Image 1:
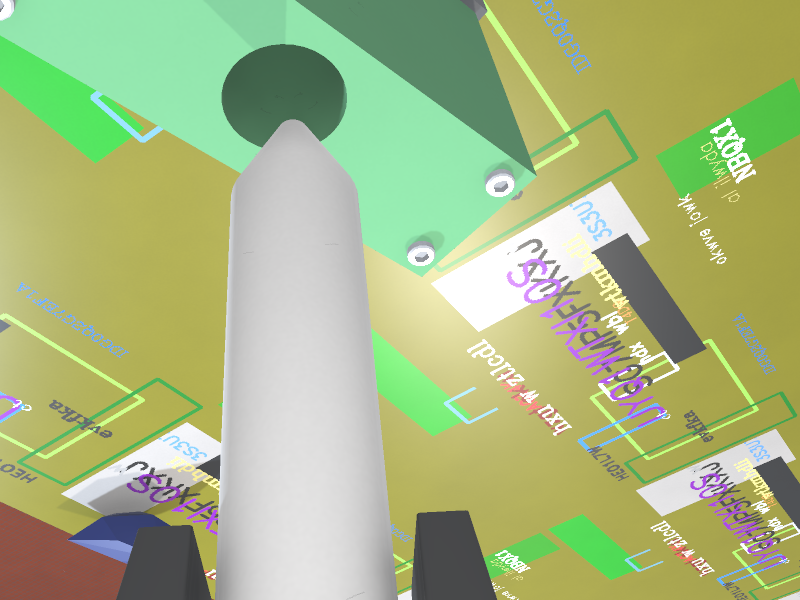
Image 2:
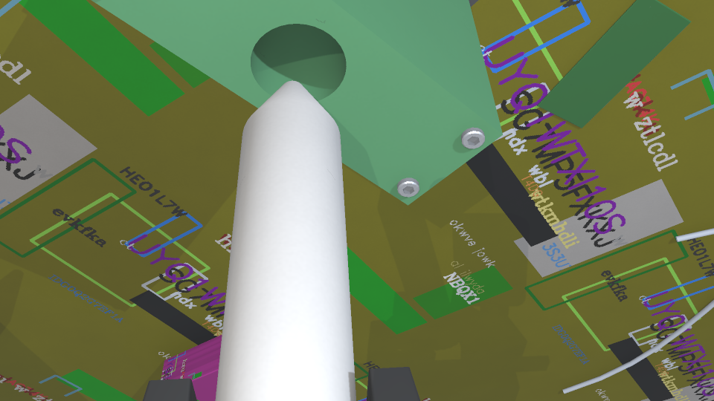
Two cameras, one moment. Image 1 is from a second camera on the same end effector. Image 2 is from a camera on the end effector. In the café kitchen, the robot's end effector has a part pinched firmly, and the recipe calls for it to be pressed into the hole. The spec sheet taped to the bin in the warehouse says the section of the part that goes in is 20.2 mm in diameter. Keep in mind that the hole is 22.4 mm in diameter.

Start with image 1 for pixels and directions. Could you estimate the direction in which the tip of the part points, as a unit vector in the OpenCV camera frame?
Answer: [-0.10, -0.74, 0.66]
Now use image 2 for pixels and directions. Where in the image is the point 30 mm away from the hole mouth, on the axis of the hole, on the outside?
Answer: [293, 150]
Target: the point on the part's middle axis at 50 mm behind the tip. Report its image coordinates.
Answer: [289, 252]
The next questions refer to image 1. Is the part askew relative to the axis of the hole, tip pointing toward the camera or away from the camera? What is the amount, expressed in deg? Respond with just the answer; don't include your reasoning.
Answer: Toward, 3 degrees
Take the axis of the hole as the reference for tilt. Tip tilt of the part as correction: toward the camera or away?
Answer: As correction, the tip should be tilted 3° away from the camera.
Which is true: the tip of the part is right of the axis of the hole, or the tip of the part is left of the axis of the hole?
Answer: Right
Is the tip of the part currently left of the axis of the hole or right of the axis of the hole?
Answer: Right
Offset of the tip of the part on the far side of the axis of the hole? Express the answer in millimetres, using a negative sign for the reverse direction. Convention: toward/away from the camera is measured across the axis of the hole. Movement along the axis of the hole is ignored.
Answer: 0.0
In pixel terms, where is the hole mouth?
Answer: [284, 100]
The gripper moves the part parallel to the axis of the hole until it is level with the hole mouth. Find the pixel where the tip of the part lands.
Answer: [290, 100]
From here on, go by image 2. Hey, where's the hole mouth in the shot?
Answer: [298, 65]
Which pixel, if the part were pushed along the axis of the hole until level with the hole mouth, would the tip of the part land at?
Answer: [294, 65]
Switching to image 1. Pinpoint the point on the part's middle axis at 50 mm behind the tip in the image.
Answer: [299, 358]
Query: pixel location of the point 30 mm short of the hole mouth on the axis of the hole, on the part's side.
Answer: [292, 207]
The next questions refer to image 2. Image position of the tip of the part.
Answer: [292, 90]
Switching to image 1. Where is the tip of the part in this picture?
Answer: [293, 131]
